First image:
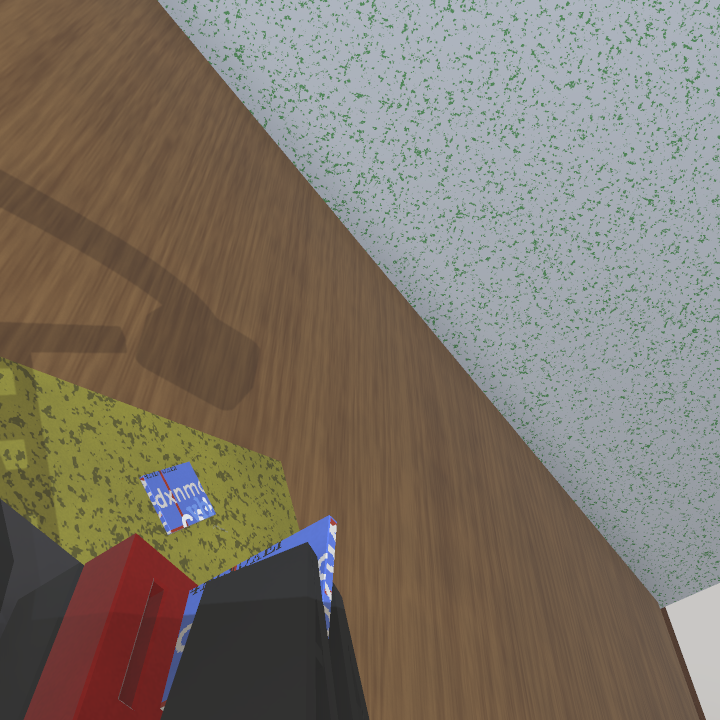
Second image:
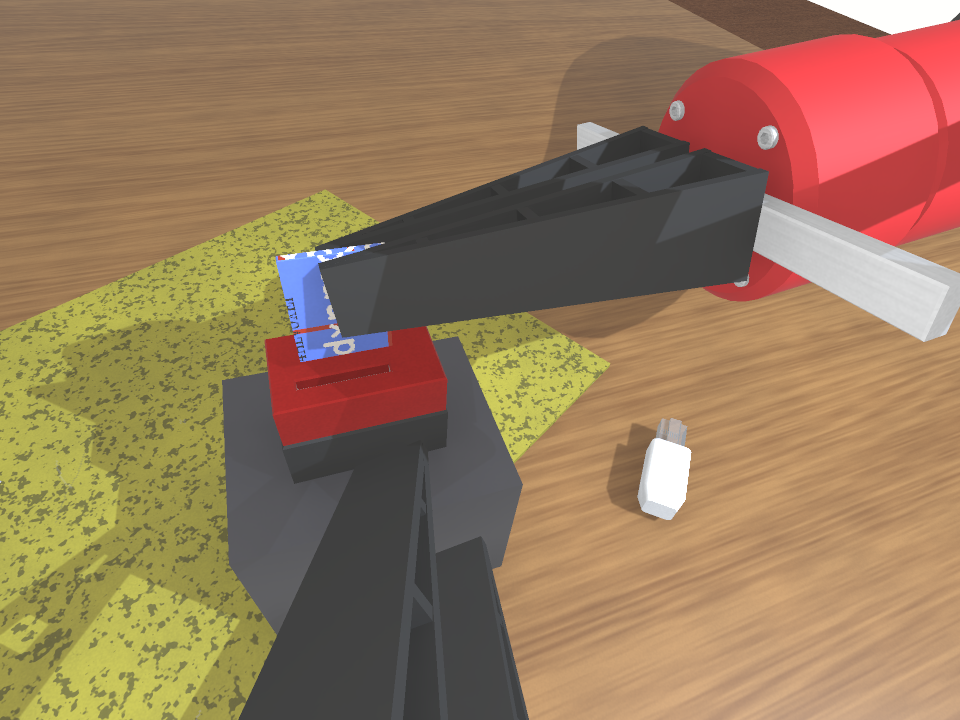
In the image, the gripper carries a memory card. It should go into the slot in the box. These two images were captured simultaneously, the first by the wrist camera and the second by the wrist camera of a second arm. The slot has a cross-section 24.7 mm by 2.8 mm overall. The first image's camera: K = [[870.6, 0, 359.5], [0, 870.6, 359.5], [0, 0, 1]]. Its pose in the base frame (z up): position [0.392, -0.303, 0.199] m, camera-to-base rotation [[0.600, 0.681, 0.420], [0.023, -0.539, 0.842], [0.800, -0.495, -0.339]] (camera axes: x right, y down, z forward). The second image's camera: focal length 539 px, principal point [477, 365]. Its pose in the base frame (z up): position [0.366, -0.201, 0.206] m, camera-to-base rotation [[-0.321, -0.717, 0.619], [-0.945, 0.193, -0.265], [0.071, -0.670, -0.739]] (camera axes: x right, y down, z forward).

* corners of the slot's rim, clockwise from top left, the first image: [155, 579], [166, 588], [133, 706], [121, 697]
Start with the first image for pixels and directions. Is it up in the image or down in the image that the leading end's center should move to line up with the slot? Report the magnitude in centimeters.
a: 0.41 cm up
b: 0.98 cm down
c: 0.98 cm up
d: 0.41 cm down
a
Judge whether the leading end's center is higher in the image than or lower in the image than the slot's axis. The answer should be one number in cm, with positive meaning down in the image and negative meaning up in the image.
+0.41
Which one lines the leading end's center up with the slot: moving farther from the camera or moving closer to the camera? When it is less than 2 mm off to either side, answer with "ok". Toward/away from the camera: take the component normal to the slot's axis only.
ok
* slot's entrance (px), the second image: [343, 375]
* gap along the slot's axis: 0.50 cm
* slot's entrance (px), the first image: [145, 639]
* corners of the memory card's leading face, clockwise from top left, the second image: [299, 357], [390, 340], [392, 346], [300, 362]
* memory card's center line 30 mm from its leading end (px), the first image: [319, 577]
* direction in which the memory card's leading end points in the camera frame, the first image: [-0.80, 0.49, 0.34]
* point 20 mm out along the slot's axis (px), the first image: [233, 591]
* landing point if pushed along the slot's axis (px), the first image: [157, 660]
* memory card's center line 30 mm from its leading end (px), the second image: [333, 258]
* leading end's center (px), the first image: [179, 649]
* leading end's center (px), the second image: [346, 351]
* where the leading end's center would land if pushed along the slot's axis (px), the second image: [348, 364]
